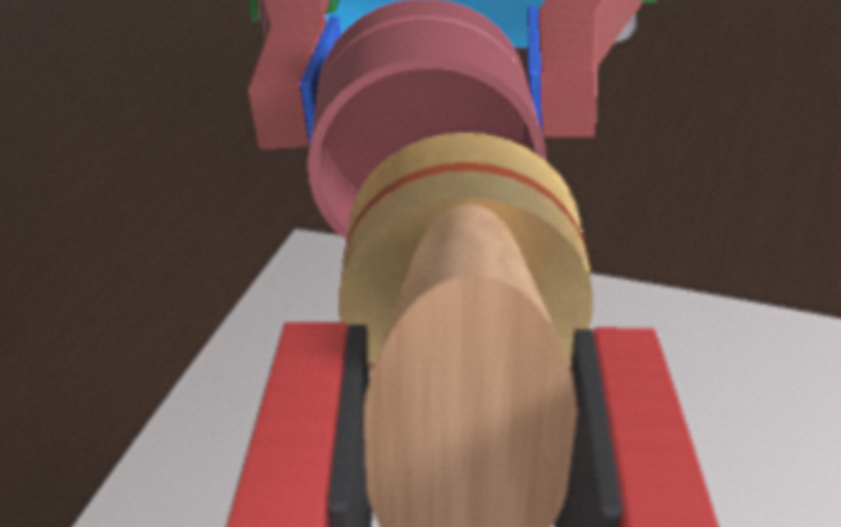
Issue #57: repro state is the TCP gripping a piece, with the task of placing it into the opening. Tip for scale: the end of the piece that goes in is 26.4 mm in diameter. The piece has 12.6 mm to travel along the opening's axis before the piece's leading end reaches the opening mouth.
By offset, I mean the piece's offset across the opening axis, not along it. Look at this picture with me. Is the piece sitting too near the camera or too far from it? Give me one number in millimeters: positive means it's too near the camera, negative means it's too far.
-2.0 mm
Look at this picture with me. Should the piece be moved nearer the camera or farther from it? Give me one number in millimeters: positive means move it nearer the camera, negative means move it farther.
+2.0 mm
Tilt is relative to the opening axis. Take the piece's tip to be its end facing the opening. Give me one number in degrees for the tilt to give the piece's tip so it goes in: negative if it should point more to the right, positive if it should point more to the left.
+2.7°
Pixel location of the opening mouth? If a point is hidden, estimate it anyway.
(427, 168)
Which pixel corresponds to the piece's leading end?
(463, 231)
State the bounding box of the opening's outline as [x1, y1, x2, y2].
[318, 68, 535, 259]
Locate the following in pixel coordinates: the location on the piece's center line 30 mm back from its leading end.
(467, 397)
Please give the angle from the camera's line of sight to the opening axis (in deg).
27.7°
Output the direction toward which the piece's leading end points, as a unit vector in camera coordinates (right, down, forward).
[0.03, -0.67, 0.74]
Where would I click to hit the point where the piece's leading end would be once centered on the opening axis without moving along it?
(431, 219)
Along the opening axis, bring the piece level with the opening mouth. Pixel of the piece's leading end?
(457, 179)
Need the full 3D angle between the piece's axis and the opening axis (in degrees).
2.7°
